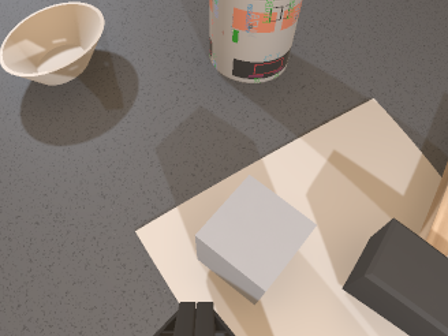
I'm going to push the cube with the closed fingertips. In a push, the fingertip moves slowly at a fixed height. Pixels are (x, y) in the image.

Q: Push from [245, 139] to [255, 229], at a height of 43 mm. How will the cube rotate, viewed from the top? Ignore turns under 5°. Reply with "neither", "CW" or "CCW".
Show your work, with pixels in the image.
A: In the image, it goes mostly down.
The center of mass is at [252, 243]. Projected to the push's height, it's at [255, 234].
The push's line passes through the center of mass.
Pushing down, through the center of mass, slides it with almost no turn.
Answer: neither
